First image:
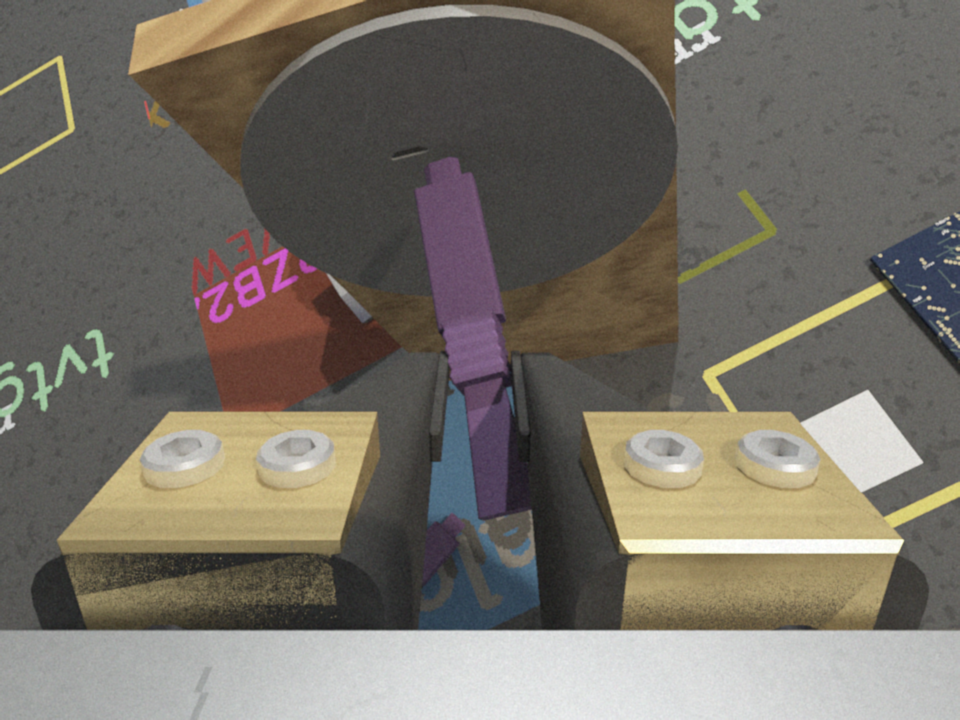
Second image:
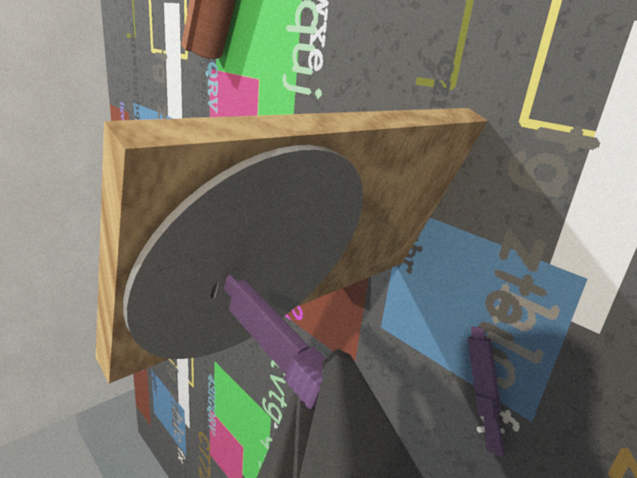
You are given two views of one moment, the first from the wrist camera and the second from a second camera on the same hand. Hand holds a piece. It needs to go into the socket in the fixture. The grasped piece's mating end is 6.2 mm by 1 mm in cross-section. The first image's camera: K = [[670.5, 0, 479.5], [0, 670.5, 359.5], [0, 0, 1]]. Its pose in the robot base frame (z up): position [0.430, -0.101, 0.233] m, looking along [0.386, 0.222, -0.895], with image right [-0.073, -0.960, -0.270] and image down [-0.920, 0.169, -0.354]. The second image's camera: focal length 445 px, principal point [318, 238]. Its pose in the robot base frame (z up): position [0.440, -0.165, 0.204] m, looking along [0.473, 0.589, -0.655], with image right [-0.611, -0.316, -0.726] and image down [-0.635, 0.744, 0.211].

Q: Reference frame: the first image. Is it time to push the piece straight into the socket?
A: Not yet. Tilt the piece's tail end 6 deg to the left, pivoting on its tip. Move the piece 5.2 mm to the left. Then guide it straight in.
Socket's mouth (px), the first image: [409, 152]
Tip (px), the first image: [440, 161]
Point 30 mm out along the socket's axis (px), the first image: [415, 307]
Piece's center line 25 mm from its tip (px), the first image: [464, 287]
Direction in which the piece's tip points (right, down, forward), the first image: [-0.18, -0.90, 0.39]
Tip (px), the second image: [226, 283]
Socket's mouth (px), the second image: [214, 291]
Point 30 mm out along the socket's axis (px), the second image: [273, 373]
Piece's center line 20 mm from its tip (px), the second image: [269, 330]
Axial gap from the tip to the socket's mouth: 2.3 mm
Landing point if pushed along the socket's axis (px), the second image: [222, 277]
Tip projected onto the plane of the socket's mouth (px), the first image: [439, 151]
